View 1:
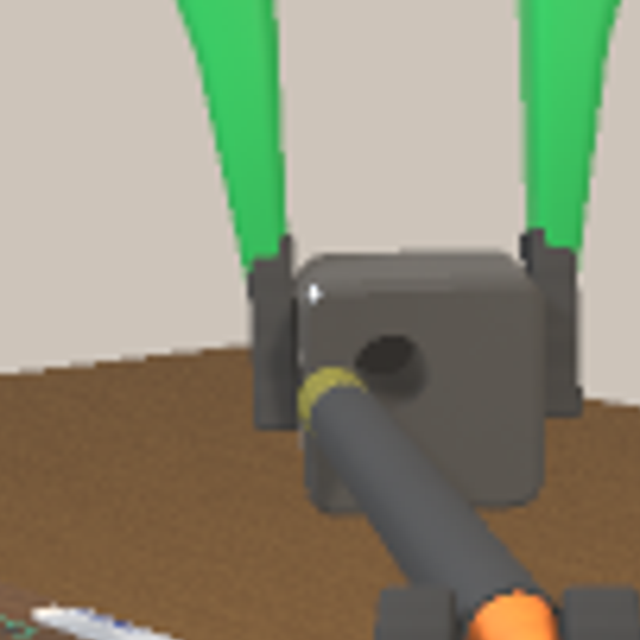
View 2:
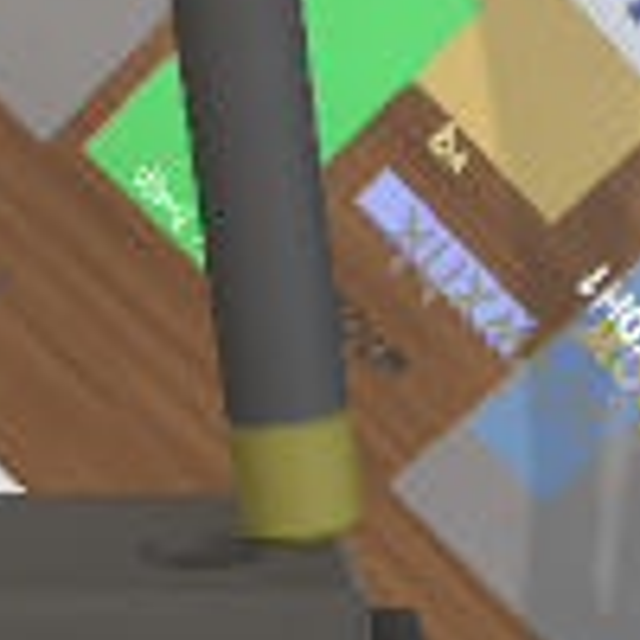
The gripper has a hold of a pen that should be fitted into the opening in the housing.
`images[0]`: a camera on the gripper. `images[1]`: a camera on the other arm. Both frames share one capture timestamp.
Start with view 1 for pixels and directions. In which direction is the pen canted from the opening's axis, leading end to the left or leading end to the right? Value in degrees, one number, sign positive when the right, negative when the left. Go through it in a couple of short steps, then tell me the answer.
Leading end at [331, 400]
50 mm back along its center line: [409, 503]
If it were straight, that would be at [348, 508]
The difference has a component of 61.5 px to the right
At about 8.38 px/mm, that's 61.5 / 8.38 = 7.3 mm
Its rear end leans asin(7.3 / 50) = 8° that way, so its leading end points to the left
Final answer: -8
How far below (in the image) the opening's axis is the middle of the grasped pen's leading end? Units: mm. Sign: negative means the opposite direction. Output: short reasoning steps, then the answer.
Leading end at [331, 400], opening at [391, 373]
Gap along the axis ≈ 0.8 mm
Pushed straight in, it lands at [331, 399]
Its miss has a component of 24.6 px toward the bottom of the picture
Scale that way ≈ 6.5 px/mm
Offset = 24.6 / 6.5 = 3.8 mm
Final answer: 3.8
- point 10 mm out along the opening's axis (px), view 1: [396, 390]
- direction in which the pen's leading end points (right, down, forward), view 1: [-0.26, -0.28, 0.92]
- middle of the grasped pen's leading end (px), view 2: [302, 531]
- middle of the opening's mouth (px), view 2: [200, 550]
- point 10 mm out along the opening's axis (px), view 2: [201, 435]
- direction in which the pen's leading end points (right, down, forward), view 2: [0.15, 0.96, 0.25]
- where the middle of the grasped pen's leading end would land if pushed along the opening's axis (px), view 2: [302, 539]
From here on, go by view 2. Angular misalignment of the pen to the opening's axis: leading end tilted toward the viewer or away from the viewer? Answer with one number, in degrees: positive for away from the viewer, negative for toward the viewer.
1
